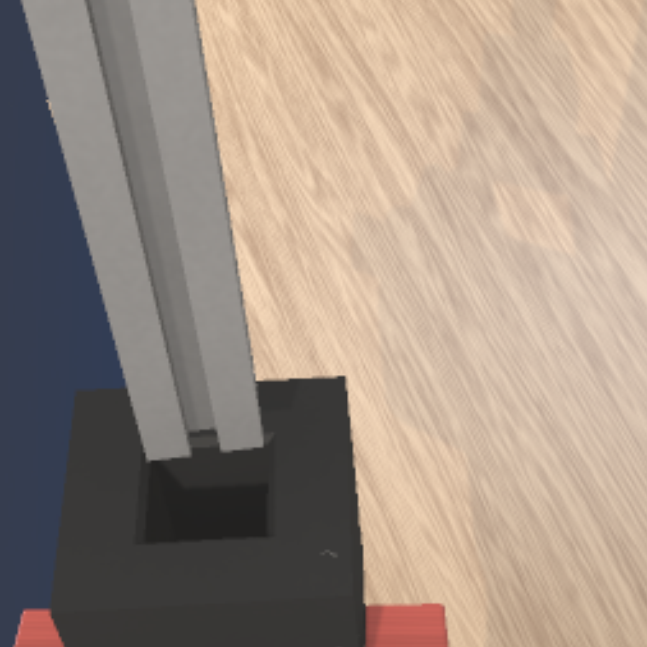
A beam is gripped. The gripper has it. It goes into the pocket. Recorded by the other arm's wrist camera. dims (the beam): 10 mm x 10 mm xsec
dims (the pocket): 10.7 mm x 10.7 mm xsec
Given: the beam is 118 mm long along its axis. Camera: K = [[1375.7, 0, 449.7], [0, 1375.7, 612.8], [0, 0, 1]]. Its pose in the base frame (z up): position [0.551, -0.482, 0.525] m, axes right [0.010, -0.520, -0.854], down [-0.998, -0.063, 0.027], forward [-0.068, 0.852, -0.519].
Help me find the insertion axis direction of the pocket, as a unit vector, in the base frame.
[-0.62, 0.67, -0.42]
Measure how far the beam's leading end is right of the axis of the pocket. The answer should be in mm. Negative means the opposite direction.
1.1
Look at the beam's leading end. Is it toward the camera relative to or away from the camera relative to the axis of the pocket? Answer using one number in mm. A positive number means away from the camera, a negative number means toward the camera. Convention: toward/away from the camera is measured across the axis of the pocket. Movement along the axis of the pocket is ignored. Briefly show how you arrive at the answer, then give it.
Tip at x=202, y=411, pocket at x=206, y=487
Gap along the axis ≈ 4.9 mm
Pushed straight in, it lands at x=210, y=447
Its miss has a component of 37.9 px away from the camera
Scale that way ≈ 8.42 px/mm
Offset = 37.9 / 8.42 = 4.5 mm
=> 4.5
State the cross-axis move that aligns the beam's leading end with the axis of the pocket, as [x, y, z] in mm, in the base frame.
[-3.6, -2.5, 1.4]
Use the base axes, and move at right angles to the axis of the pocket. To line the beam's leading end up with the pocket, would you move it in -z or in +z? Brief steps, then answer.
Move right ≈ -1.1 mm, along [0.22, -0.36, -0.90]
Move away from the camera ≈ -4.5 mm, along [0.75, 0.65, -0.07]
z: -1.1 × -0.9 + -4.5 × -0.07 = 1.3 mm
=> +z
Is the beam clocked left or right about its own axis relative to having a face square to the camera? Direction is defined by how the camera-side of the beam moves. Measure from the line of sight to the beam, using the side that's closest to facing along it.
left
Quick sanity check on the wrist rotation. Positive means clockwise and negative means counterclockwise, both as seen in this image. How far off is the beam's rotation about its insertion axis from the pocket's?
-6°
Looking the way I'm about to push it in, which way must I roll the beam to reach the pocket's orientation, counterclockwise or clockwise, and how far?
Clockwise, 6°.
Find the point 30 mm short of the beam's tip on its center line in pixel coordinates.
x=139, y=117
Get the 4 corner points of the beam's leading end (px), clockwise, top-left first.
x=142, y=377, x=253, y=363, x=264, y=446, x=147, y=461
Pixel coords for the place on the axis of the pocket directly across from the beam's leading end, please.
x=197, y=451
